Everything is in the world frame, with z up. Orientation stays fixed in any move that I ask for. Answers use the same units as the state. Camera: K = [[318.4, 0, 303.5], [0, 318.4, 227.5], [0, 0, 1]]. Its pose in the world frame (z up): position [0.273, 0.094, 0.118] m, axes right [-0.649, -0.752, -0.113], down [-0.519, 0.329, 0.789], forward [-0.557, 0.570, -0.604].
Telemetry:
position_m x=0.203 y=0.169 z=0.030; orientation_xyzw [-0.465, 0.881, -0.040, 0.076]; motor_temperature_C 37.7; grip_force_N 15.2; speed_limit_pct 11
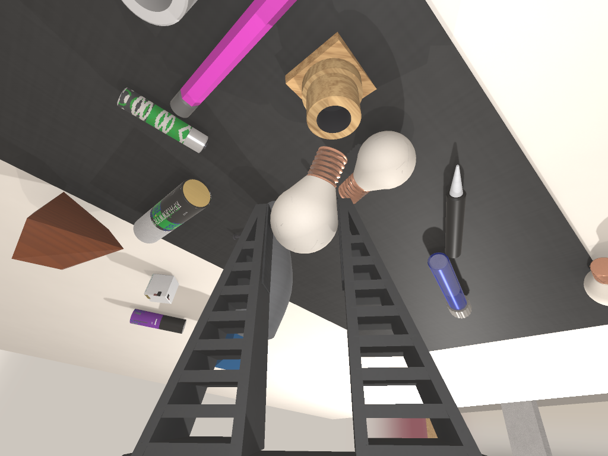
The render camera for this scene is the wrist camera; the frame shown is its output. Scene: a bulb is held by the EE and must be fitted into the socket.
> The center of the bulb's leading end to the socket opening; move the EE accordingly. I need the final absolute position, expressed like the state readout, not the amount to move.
x=0.212 y=0.163 z=0.022
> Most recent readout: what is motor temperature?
37.7 C
